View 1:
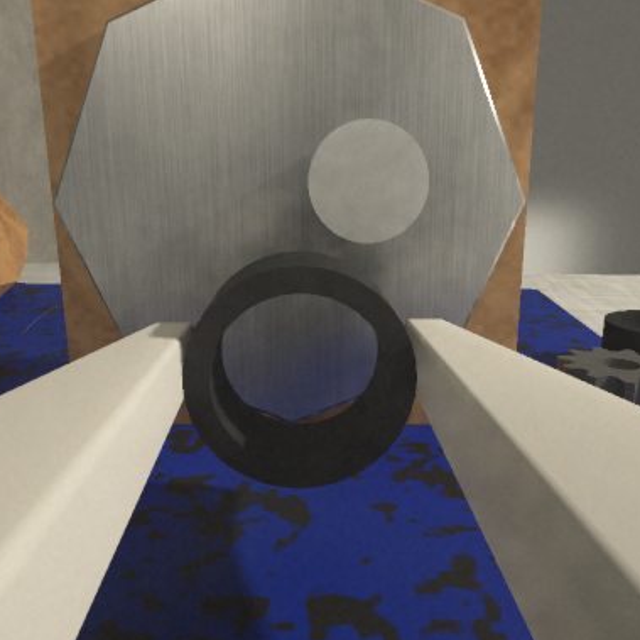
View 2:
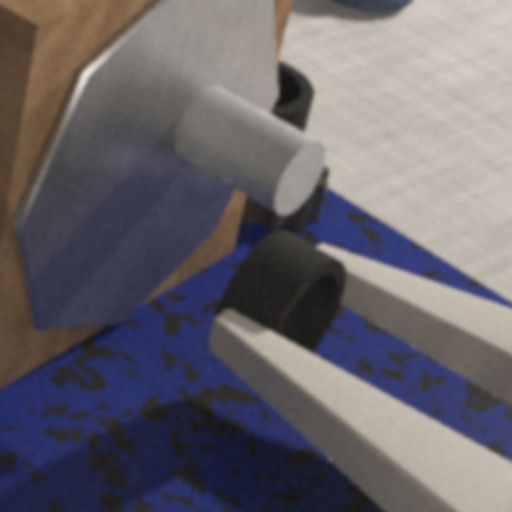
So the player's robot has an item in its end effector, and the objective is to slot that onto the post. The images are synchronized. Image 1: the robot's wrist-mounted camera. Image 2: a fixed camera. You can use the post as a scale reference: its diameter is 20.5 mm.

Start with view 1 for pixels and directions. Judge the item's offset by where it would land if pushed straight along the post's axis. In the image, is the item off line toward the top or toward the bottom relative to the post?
Toward the bottom

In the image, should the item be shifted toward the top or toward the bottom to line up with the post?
Toward the top

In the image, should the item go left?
No

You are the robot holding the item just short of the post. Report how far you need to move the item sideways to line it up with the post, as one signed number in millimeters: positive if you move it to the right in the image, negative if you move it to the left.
+11.8 mm

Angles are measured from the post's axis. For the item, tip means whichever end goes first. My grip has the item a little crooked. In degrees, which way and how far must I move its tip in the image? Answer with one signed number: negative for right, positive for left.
-3.1°
